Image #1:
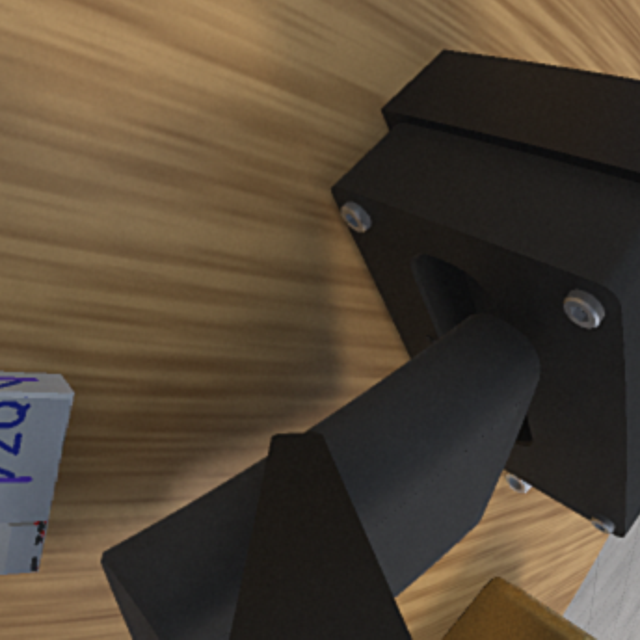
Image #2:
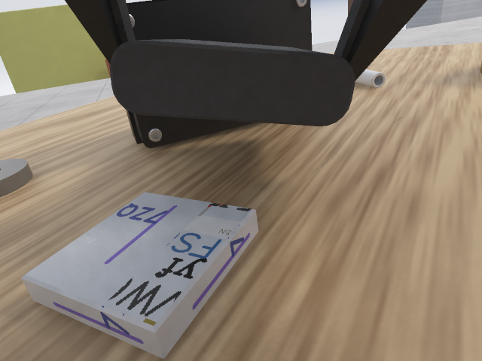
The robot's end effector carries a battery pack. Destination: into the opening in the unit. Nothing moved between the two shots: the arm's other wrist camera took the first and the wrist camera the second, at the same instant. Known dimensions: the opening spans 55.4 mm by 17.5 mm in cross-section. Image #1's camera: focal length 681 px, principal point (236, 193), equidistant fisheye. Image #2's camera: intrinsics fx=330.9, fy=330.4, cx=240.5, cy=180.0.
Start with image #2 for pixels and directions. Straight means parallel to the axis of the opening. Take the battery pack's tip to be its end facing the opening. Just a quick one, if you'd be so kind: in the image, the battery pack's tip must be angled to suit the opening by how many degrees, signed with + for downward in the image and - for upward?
+5°

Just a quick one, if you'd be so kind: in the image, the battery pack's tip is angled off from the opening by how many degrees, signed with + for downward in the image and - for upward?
-5°

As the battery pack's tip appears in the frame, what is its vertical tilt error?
Tip tilted up

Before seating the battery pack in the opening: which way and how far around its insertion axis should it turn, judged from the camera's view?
counterclockwise 12°

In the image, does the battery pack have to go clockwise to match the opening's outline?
No.

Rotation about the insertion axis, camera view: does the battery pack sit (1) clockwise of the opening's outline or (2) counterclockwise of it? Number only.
1

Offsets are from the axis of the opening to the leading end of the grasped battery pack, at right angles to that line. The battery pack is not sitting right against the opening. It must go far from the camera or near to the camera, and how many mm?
Near to the camera, by 2.4 mm.

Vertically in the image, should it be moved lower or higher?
Lower

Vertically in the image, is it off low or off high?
High

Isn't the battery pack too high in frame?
Yes

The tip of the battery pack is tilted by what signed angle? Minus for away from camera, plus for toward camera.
-21°

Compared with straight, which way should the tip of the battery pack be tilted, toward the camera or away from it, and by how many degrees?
Toward the camera, 21°

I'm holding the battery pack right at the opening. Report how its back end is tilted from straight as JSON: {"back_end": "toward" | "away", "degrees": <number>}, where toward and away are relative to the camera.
{"back_end": "toward", "degrees": 21}
